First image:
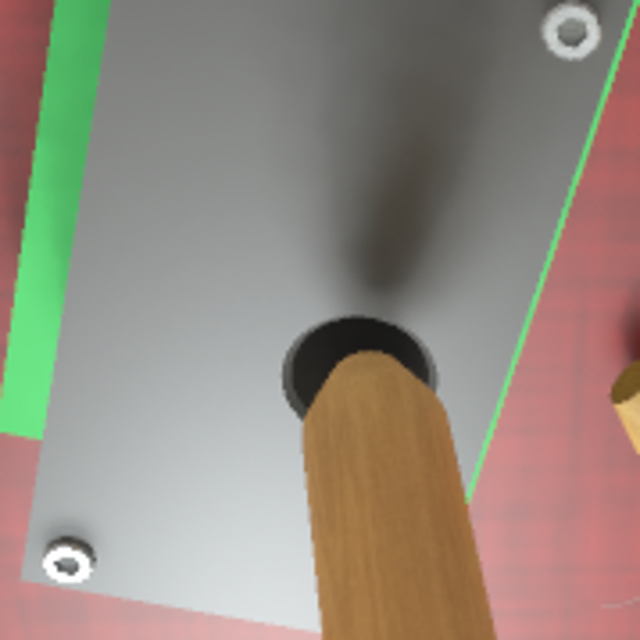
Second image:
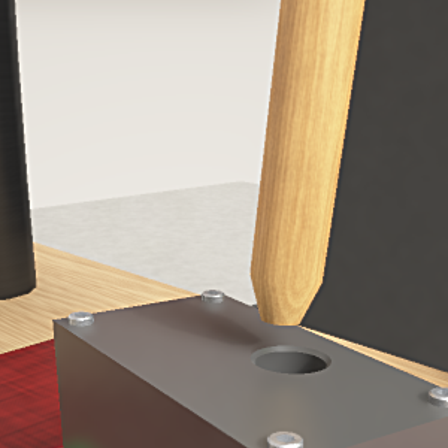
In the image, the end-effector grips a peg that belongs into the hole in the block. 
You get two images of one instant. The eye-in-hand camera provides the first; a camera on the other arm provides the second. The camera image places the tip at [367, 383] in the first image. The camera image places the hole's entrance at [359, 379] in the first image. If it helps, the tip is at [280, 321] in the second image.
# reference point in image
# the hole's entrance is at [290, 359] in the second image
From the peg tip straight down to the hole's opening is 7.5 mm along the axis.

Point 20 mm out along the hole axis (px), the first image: [354, 484]
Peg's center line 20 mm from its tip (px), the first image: [385, 491]
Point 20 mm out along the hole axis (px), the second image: [297, 270]
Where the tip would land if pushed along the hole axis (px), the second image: [278, 352]
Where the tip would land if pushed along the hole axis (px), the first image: [369, 347]
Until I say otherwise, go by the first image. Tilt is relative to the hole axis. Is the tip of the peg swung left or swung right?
It's swung left.
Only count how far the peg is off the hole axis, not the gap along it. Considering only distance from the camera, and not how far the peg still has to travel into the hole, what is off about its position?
It is too close to the camera
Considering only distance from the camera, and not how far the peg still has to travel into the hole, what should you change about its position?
Move it farther from the camera
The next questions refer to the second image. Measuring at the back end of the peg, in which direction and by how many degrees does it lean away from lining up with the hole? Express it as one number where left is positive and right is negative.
-4°
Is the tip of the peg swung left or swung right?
It's swung left.
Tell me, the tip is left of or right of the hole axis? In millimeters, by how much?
3.0 mm left
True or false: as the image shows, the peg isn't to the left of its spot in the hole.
False
